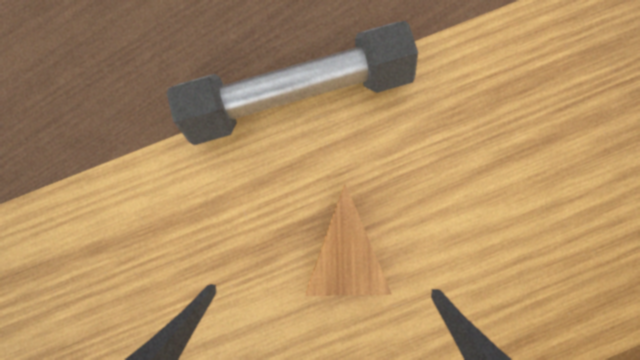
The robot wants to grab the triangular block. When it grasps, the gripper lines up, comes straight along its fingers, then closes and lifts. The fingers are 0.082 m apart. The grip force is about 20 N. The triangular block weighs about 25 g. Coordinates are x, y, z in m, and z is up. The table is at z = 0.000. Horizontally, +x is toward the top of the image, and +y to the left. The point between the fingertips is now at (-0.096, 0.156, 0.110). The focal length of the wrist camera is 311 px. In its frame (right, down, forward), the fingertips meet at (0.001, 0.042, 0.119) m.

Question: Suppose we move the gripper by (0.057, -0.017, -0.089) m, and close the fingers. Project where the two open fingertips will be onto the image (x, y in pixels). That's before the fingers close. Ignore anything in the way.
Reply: (288, 169) and (408, 171)

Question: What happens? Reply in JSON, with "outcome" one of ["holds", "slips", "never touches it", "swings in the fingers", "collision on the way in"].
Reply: {"outcome": "never touches it"}

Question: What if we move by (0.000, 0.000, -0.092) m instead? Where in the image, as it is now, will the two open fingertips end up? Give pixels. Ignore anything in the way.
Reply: (263, 254) and (384, 256)

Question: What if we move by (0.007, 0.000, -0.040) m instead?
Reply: (243, 255) and (403, 258)

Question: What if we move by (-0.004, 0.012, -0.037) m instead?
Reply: (217, 278) and (382, 282)

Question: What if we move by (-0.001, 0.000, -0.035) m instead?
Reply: (240, 273) and (407, 276)
